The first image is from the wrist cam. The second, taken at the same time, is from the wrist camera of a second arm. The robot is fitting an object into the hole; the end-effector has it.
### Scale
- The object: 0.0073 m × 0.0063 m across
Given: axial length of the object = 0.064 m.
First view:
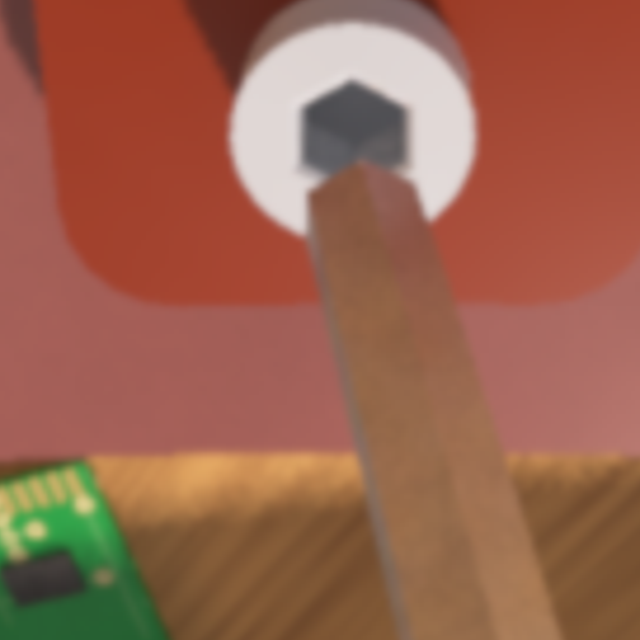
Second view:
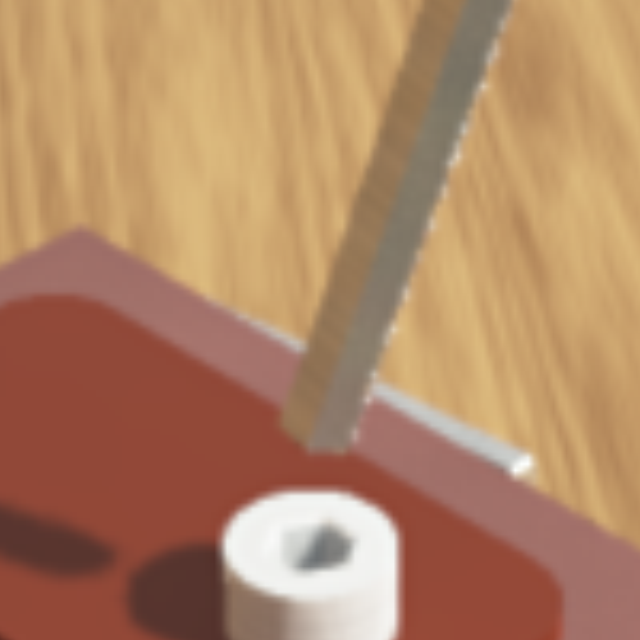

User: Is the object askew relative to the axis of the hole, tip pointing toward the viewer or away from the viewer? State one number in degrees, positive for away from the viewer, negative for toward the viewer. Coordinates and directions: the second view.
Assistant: 2
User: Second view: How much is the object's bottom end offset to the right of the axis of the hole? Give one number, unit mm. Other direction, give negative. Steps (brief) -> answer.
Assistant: Tip at (316, 431), hole at (311, 543)
Gap along the axis ≈ 11.6 mm
Pushed straight in, it lands at (316, 540)
Its miss has a component of 5.6 px to the right
Scale that way ≈ 11.07 px/mm
Offset = 5.6 / 11.07 = 0.5 mm
So: 0.5
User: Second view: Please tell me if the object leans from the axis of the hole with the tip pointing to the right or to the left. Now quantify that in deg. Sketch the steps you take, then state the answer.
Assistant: Tip at (316, 431)
30 mm back along its center line: (423, 126)
If it were straight, that would be at (316, 105)
The difference has a component of 107.8 px to the right
At about 12.69 px/mm, that's 107.8 / 12.69 = 8.5 mm
Its back end leans asin(8.5 / 30) = 16° that way, so its tip points to the left
So: Left, 16°
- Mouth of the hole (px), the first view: (352, 137)
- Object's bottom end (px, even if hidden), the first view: (359, 206)
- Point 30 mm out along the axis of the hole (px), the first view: (337, 355)
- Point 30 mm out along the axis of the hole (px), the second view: (310, 241)
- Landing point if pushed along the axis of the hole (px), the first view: (363, 137)
